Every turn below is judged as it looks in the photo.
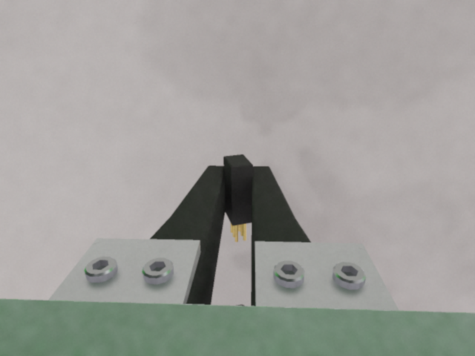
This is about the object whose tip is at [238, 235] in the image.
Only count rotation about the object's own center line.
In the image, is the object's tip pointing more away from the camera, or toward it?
away

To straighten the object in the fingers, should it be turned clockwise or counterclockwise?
clockwise
